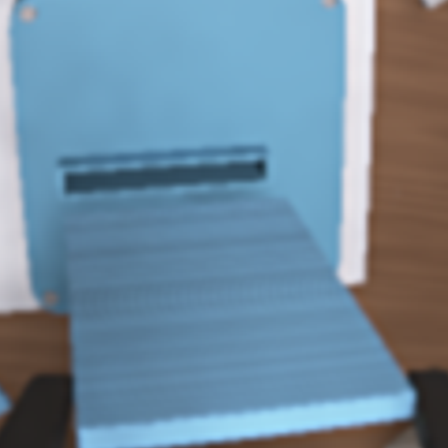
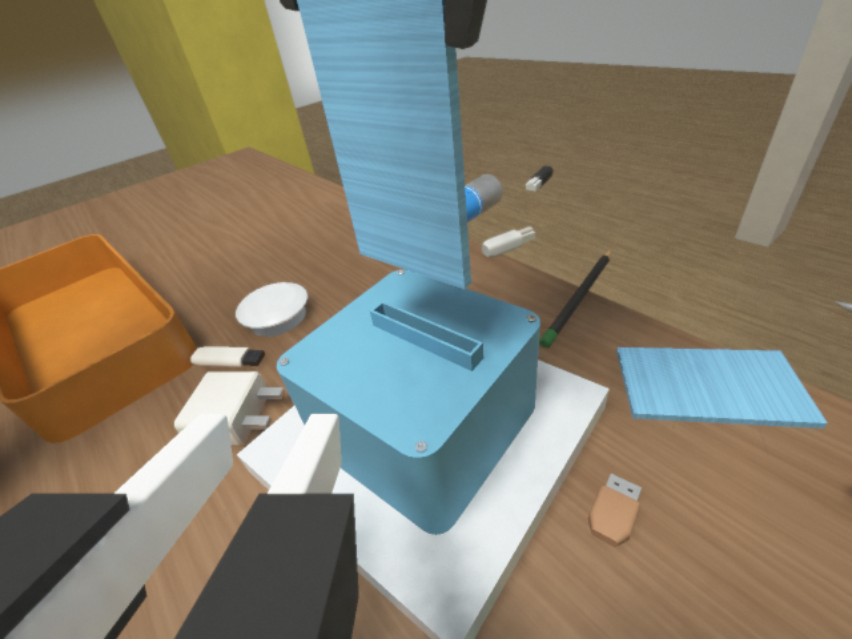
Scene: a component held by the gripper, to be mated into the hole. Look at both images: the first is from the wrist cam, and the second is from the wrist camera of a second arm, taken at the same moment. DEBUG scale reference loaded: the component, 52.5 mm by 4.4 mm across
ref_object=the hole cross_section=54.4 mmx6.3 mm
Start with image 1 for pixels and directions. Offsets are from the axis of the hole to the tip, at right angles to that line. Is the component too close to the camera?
Yes.
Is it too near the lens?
Yes
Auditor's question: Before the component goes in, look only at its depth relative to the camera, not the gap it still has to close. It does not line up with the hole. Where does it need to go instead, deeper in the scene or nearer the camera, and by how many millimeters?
Deeper in the scene, 1.5 mm
